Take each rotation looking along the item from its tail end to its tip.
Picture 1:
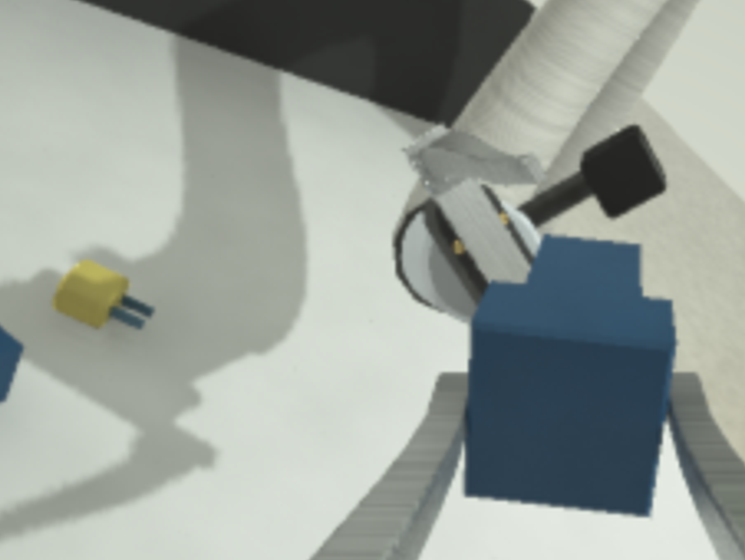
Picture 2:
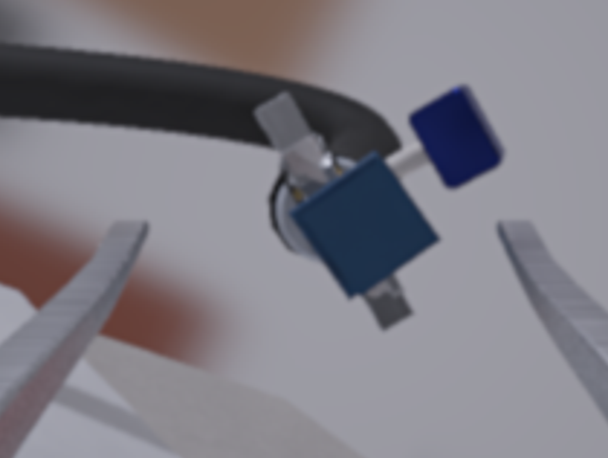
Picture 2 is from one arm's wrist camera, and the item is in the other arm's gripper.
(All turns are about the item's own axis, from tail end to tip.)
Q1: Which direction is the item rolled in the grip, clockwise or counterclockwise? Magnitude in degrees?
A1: Clockwise, 5 degrees
